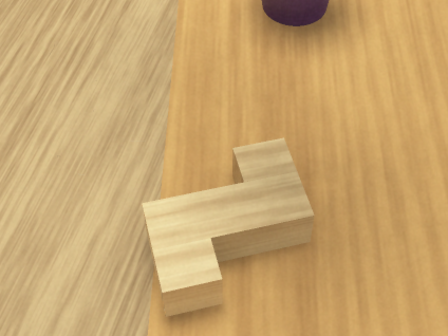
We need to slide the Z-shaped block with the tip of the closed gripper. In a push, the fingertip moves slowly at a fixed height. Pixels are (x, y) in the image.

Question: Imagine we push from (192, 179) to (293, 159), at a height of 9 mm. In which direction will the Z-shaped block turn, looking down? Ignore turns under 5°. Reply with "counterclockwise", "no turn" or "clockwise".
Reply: clockwise
